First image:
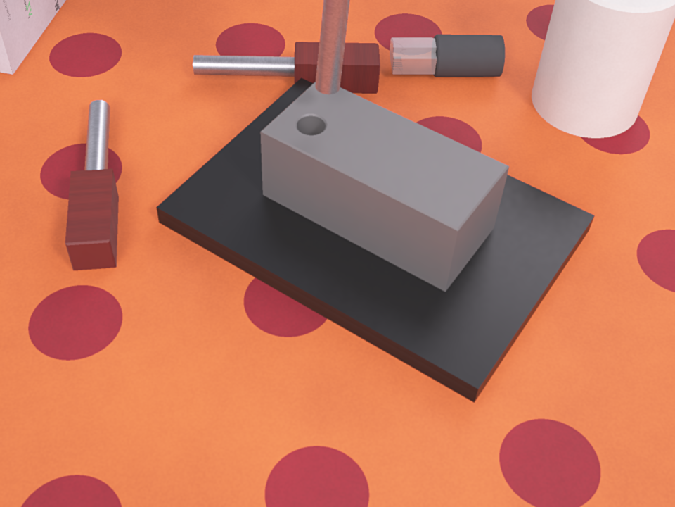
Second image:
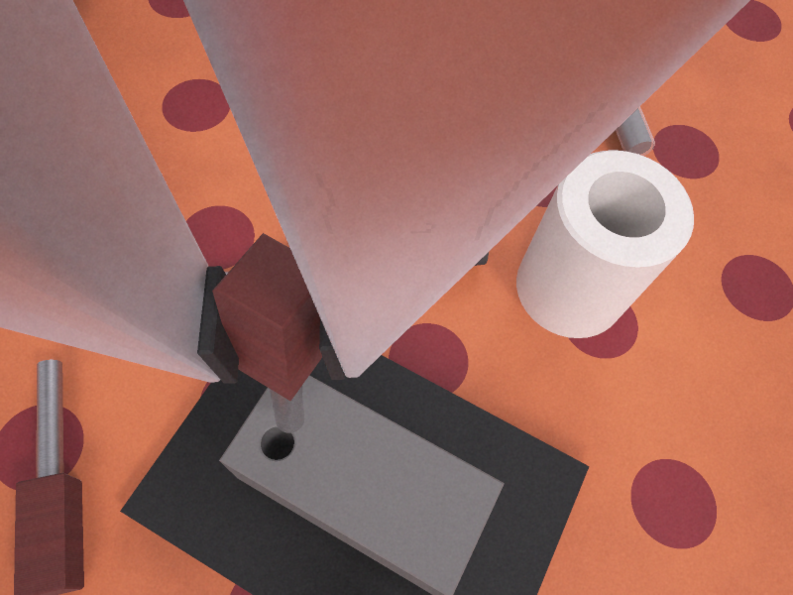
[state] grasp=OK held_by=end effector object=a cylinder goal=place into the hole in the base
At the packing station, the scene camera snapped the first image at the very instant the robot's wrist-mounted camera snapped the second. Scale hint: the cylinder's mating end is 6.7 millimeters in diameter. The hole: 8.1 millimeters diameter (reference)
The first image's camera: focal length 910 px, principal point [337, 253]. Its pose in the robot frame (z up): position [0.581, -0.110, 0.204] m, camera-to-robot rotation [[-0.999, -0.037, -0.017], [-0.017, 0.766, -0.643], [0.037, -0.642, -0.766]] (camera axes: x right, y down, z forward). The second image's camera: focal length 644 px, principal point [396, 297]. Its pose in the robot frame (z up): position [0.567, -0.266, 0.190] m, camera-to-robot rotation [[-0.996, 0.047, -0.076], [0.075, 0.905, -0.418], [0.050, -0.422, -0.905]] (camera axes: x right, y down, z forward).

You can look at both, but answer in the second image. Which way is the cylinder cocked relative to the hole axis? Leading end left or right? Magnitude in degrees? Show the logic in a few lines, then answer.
Leading end at [290, 418]
50 mm back along its center line: [277, 319]
If it were straight, that would be at [258, 339]
The difference has a component of 16.6 px right
At about 6.27 px/mm, that's 16.6 / 6.27 = 2.6 mm
Its top leans asin(2.6 / 50) = 3° that way, so its leading end points left
So: 3° left
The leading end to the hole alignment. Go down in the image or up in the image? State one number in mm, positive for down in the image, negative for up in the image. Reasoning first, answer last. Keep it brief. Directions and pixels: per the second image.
Leading end at [290, 418], hole at [277, 442]
Gap along the axis ≈ 11.2 mm
Pushed straight in, it lands at [294, 430]
Its miss has a component of 12.6 px up in the image
Scale that way ≈ 4.1 px/mm
Offset = 12.6 / 4.1 = 3.1 mm
So: 3.1
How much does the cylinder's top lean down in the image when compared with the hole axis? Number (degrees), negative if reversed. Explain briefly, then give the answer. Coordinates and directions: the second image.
Leading end at [290, 418]
50 mm back along its center line: [277, 319]
If it were straight, that would be at [258, 339]
The difference has a component of 21.2 px up in the image
At about 5.79 px/mm, that's 21.2 / 5.79 = 3.7 mm
Its top leans asin(3.7 / 50) = 4° that way, so its leading end points down in the image
So: -4
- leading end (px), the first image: [327, 87]
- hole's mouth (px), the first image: [311, 124]
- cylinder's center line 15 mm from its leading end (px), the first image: [332, 39]
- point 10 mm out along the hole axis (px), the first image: [311, 96]
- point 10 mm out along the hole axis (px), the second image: [272, 433]
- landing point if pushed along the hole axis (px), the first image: [326, 118]
